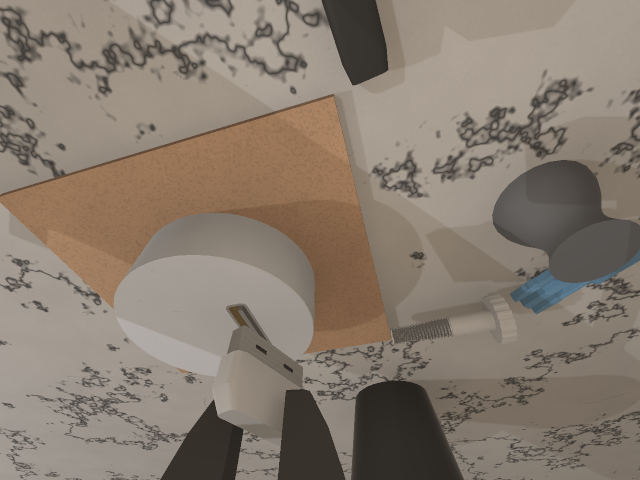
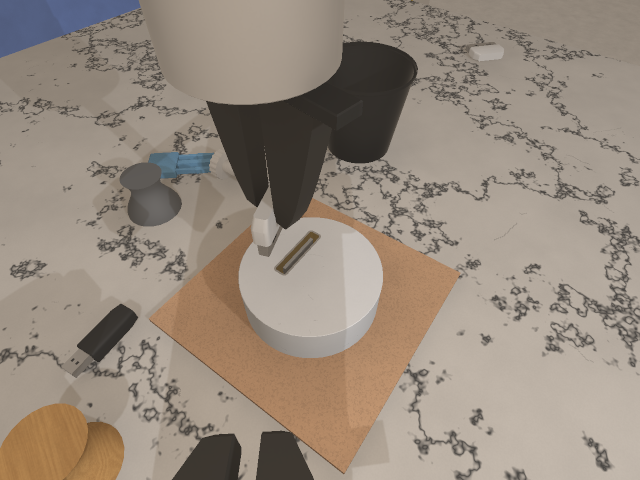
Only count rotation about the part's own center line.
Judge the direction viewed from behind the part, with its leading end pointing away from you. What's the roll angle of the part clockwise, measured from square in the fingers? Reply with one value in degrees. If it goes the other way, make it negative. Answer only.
-28.3
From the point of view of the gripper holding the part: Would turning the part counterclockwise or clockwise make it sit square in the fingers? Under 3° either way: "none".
clockwise
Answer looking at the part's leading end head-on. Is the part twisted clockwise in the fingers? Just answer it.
yes
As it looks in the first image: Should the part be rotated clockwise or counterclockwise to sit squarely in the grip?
clockwise
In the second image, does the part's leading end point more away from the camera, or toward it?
away
